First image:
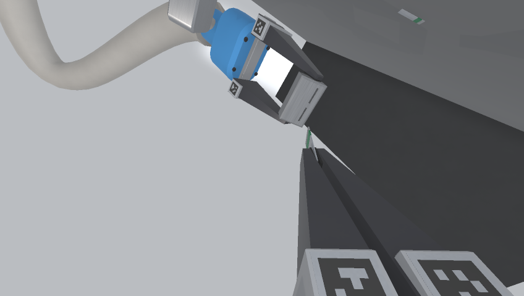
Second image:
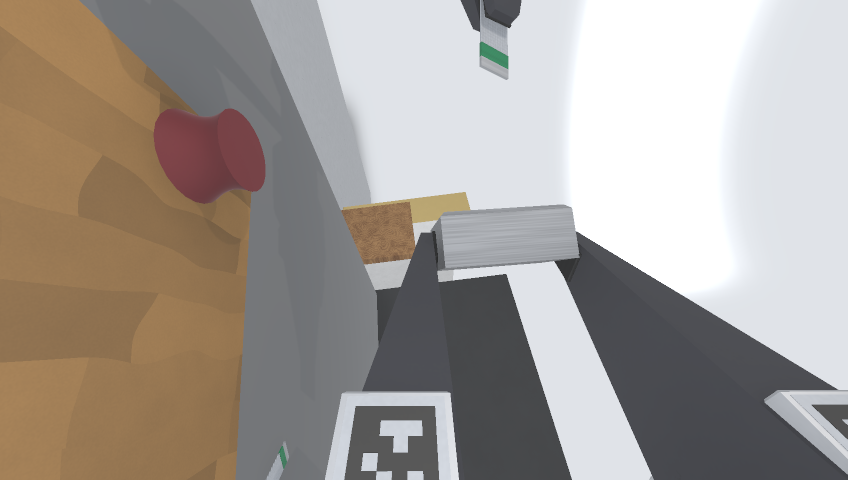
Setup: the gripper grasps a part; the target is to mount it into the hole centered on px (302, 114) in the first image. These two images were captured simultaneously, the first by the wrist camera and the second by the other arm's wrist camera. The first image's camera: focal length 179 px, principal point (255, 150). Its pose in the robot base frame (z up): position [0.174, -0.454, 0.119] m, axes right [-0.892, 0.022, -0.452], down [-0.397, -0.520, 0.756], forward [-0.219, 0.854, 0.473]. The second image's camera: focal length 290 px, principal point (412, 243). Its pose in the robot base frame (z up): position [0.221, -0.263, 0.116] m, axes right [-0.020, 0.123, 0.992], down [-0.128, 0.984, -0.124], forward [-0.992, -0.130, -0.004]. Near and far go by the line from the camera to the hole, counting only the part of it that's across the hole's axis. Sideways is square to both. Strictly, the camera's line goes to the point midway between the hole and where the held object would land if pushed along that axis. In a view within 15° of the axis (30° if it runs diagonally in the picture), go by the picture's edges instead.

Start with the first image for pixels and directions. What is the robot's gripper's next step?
Tilt the part's back end 5 deg to the right and 4 deg toward the viewer, pivoting on its tip. Turn it 25 deg clockwise, as seen from its back end. Shift the part 3 mm to the right and 10 mm away from the viewer. Then push it straight in.
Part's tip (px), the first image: (307, 135)
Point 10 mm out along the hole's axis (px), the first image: (304, 118)
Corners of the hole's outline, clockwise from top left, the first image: (305, 107), (307, 108), (299, 121), (297, 120)
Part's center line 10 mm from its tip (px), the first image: (309, 144)
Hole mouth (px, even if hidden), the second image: (511, 217)
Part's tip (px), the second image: (494, 72)
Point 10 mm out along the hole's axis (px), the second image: (508, 193)
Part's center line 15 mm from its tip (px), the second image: (494, 38)
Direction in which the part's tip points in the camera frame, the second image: [-0.03, 0.99, -0.13]
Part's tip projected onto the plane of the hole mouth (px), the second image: (512, 212)
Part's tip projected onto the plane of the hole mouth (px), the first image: (295, 107)
